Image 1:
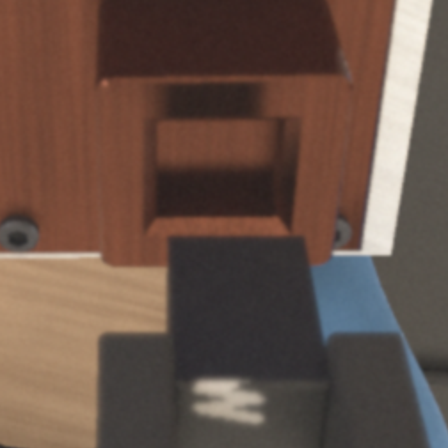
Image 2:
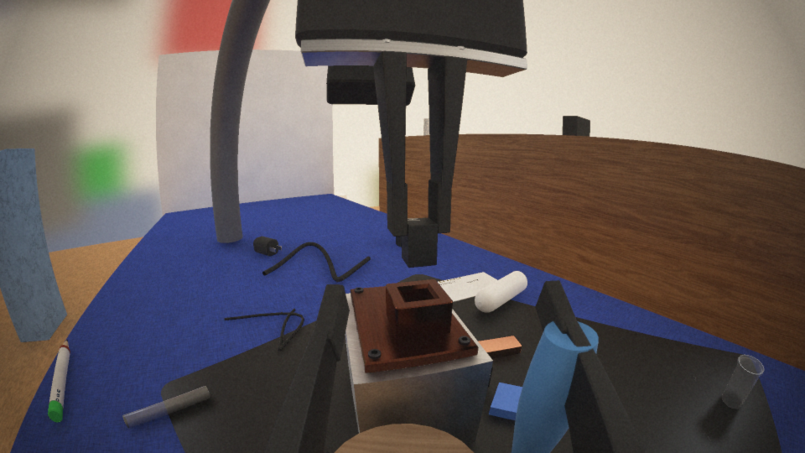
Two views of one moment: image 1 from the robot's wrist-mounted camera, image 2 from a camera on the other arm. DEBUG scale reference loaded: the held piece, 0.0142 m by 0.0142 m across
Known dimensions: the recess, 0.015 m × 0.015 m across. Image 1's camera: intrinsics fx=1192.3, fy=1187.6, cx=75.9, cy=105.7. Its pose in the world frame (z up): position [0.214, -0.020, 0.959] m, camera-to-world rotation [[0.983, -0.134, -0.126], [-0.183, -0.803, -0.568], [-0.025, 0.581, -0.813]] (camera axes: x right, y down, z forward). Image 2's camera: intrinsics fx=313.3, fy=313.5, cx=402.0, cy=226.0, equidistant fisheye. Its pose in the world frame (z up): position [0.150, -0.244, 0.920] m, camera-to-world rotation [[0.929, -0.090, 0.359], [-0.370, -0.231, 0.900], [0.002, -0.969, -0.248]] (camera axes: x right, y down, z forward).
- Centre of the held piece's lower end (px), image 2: x=418, y=261
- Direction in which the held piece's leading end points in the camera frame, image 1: [0.03, -0.58, 0.81]
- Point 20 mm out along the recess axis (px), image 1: x=233, y=298
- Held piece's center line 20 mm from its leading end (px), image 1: x=248, y=429
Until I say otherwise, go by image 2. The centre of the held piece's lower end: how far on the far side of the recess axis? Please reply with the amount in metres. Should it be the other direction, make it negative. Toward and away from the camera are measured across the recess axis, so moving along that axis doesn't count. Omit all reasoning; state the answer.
-0.0003
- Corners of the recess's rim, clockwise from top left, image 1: x=157, y=130, x=287, y=128, x=279, y=226, x=156, y=227
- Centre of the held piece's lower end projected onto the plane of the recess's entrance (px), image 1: x=220, y=181
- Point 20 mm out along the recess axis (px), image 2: x=418, y=256
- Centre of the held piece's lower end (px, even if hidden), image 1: x=232, y=281
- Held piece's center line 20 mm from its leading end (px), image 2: x=419, y=222
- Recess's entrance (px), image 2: x=417, y=292
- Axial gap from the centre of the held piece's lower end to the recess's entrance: 0.0172 m
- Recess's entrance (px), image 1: x=220, y=179
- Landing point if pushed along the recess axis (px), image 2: x=417, y=292
